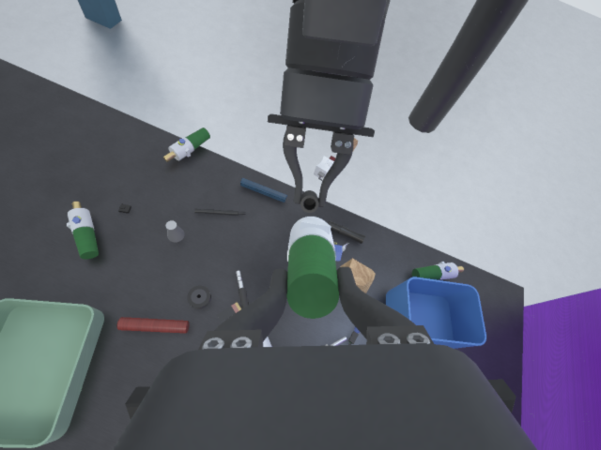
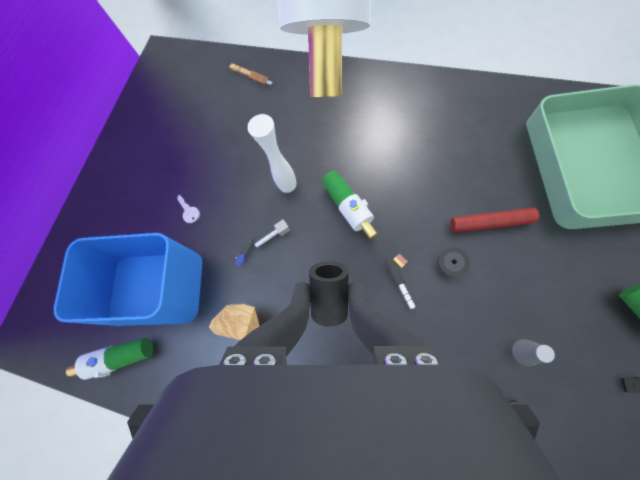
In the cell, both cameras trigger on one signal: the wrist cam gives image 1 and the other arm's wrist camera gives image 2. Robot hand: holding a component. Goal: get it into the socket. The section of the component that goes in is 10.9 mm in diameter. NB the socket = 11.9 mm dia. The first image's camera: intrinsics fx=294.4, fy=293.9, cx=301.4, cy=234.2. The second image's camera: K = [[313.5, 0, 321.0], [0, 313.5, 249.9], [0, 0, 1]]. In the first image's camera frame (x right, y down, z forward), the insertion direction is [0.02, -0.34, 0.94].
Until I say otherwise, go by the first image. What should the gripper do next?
It's lined up and straight, so push it straight in.
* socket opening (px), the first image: (309, 204)
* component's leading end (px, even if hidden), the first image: (310, 227)
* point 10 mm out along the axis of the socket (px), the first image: (309, 206)
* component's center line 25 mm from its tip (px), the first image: (310, 239)
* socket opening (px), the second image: (328, 270)
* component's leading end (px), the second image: (326, 96)
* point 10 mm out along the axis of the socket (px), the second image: (328, 250)
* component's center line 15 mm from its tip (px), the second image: (325, 44)
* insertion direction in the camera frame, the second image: [0.02, 0.89, 0.46]
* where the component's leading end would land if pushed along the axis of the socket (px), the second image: (328, 270)
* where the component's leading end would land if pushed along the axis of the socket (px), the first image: (309, 204)
